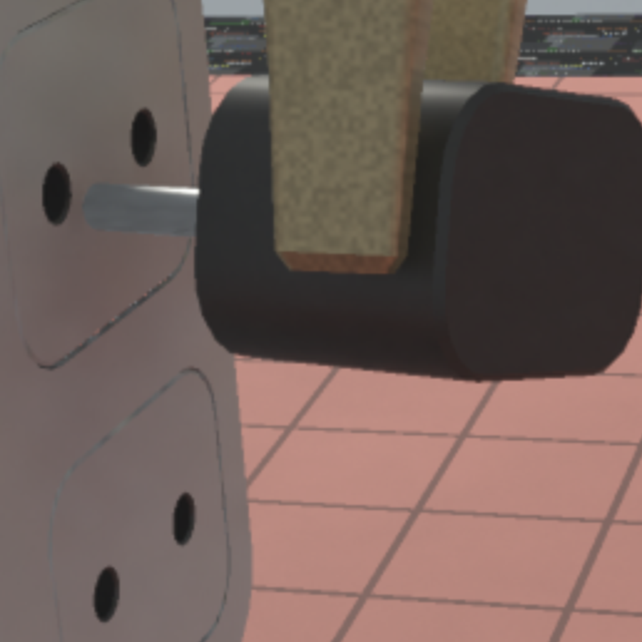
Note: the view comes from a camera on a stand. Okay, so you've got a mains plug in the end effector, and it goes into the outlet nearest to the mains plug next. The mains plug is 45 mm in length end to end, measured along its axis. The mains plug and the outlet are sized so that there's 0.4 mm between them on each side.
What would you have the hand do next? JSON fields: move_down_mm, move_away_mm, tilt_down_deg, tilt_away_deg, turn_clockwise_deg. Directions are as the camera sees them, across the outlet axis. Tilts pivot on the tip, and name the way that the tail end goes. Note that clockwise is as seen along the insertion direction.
{"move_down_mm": -4.0, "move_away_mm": -1.6, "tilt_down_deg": -1, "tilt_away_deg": 12, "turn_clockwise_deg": -18}
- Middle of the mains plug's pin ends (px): [155, 209]
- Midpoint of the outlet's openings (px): [101, 164]
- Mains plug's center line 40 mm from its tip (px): [510, 233]
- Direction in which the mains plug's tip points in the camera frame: [-0.82, -0.17, 0.55]
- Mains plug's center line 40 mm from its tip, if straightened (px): [547, 229]
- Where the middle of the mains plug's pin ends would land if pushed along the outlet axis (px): [108, 206]
